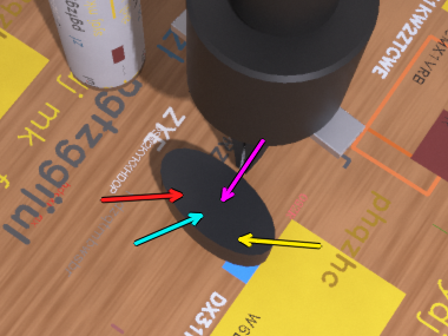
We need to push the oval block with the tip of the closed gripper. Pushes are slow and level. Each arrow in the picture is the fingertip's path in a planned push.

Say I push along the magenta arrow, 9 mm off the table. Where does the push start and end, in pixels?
From [262, 140] to [223, 199]

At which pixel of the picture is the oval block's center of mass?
[216, 208]

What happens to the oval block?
It slides along with almost no turn.
